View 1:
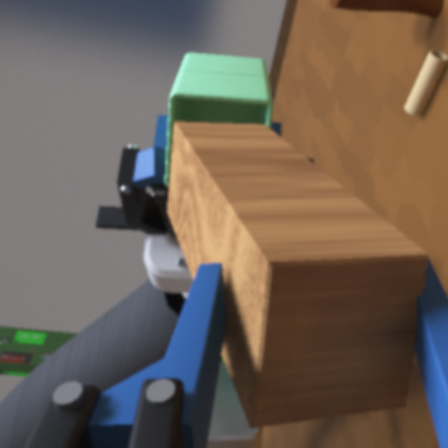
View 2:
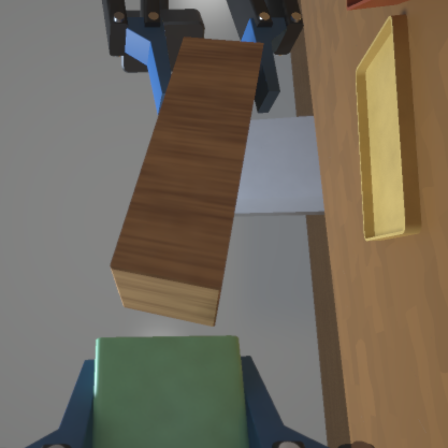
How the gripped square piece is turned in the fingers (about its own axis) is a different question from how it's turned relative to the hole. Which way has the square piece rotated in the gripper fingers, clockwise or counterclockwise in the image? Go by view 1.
Clockwise
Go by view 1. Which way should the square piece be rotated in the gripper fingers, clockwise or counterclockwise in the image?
Counterclockwise
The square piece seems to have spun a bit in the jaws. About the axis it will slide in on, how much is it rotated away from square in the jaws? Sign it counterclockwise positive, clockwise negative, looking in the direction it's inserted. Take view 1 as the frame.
-10°
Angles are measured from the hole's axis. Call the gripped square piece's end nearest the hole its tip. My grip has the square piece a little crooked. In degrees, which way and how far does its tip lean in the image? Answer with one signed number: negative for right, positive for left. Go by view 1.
14°
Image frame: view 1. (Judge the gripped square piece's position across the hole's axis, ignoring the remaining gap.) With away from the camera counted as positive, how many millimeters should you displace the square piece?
-3.0 mm
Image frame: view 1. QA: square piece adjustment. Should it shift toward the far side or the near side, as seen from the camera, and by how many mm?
Near side, 3.0 mm
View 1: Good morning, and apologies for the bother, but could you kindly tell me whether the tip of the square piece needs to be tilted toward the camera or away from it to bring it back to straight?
Toward
